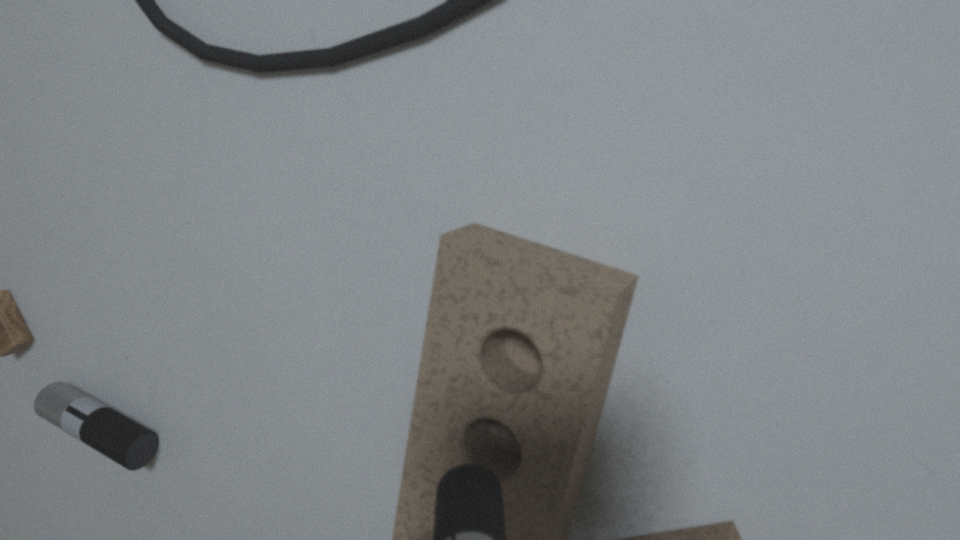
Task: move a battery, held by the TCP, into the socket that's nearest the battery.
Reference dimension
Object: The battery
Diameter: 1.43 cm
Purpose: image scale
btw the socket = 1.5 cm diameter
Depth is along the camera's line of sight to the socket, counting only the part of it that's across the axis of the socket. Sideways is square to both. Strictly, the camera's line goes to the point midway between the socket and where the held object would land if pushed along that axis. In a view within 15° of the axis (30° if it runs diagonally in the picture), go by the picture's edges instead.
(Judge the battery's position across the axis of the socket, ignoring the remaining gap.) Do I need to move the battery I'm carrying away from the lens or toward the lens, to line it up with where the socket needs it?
I need to move it toward the lens.
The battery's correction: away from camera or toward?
Toward the camera.
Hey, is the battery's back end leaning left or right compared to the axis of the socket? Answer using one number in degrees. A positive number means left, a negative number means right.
-23
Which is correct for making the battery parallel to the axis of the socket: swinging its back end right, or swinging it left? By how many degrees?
left, 23°
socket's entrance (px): [490, 450]
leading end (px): [469, 492]
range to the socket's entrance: 16.1 cm
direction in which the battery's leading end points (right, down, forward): [-0.02, -0.26, 0.96]
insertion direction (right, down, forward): [0.47, -0.23, 0.85]
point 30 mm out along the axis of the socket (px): [418, 521]
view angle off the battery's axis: 33°
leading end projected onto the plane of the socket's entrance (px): [490, 470]
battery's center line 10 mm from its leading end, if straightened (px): [445, 516]
